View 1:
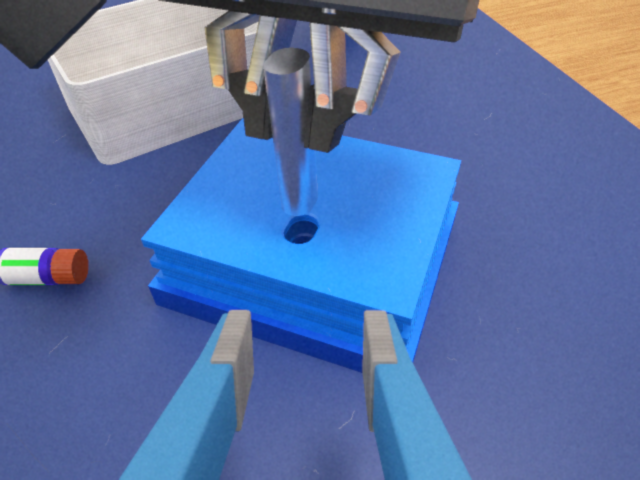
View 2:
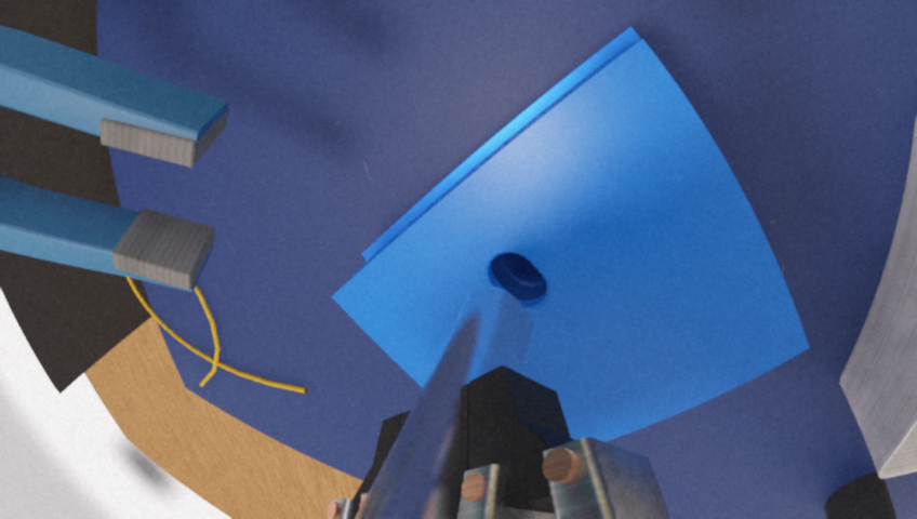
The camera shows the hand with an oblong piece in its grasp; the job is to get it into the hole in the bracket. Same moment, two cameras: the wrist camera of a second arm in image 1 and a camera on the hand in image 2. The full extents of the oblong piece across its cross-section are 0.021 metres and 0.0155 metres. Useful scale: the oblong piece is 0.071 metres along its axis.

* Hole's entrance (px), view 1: [301, 227]
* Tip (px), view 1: [299, 200]
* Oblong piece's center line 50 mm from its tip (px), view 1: [291, 109]
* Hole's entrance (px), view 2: [516, 282]
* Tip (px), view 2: [499, 317]
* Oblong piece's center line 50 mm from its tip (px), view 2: [443, 467]
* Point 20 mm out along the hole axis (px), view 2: [503, 320]
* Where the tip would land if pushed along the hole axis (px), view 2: [513, 281]
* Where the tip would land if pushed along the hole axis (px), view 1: [301, 229]

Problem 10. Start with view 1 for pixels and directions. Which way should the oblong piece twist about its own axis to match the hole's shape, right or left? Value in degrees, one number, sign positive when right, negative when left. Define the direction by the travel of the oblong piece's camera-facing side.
-1

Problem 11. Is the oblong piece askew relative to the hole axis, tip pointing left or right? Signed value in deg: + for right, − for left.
1

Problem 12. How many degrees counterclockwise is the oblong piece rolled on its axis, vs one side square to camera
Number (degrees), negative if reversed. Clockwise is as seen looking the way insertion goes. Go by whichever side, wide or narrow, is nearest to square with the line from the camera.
-25

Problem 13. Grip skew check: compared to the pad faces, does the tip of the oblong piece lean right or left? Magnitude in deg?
Right, 1 degree

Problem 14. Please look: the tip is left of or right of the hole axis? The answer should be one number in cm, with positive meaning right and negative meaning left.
0.01

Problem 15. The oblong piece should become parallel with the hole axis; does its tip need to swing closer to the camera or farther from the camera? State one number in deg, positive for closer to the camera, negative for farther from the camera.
-1
